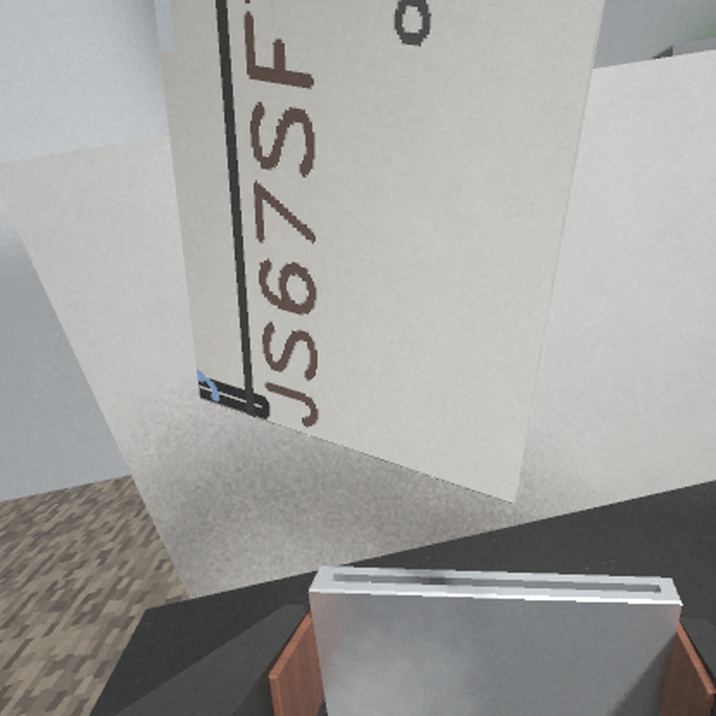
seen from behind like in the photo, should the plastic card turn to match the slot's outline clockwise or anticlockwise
anticlockwise

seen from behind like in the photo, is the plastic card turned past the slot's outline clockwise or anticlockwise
clockwise

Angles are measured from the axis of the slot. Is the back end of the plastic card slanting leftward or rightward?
It slants rightward.

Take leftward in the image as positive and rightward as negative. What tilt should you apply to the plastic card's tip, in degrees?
-7°

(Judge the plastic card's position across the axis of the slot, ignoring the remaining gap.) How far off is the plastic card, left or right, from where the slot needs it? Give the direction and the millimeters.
22.5 mm left

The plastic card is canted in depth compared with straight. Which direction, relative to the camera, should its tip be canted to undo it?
Toward the camera

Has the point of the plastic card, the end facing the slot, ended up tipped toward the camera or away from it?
Away from it
